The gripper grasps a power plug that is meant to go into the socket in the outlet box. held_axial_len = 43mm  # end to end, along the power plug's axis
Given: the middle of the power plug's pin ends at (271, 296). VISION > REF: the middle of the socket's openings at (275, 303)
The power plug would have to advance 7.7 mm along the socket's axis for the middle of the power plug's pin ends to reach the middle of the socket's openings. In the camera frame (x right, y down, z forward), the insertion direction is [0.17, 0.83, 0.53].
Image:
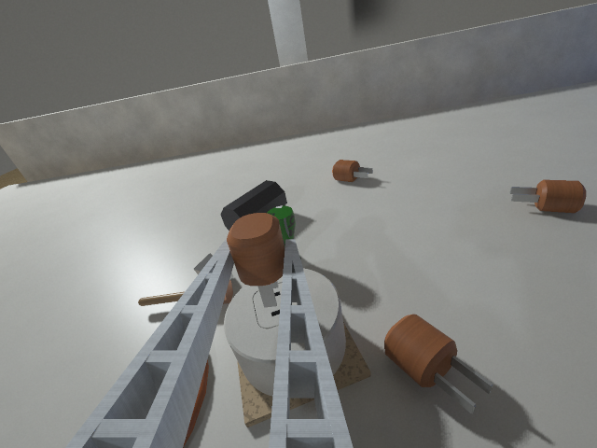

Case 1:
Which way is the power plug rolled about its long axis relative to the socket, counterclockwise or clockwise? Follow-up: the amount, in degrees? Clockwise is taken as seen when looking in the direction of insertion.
16° clockwise
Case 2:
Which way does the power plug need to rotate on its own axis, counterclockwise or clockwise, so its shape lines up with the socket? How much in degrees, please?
16° counterclockwise
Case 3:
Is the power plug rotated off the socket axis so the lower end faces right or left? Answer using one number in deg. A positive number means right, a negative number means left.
-2
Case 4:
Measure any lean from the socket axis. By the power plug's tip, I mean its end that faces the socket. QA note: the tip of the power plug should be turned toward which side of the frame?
Right
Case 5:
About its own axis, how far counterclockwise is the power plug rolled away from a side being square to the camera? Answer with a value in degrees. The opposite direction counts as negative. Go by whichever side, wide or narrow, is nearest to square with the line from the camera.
-16
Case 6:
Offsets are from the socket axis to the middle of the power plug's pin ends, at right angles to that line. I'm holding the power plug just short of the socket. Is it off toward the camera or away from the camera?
It's off toward the camera.
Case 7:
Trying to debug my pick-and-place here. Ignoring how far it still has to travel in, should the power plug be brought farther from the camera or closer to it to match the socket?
Farther
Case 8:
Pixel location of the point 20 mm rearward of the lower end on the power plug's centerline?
(263, 266)
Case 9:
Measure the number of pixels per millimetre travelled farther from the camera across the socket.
1.4
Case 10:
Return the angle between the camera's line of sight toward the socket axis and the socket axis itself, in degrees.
44
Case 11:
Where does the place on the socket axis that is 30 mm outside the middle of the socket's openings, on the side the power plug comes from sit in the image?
(262, 260)
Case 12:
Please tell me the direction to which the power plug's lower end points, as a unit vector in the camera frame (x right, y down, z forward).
[0.15, 0.85, 0.51]
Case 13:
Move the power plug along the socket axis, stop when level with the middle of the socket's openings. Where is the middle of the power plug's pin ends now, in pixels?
(275, 307)
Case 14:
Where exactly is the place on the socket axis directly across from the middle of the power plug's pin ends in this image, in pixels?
(272, 293)
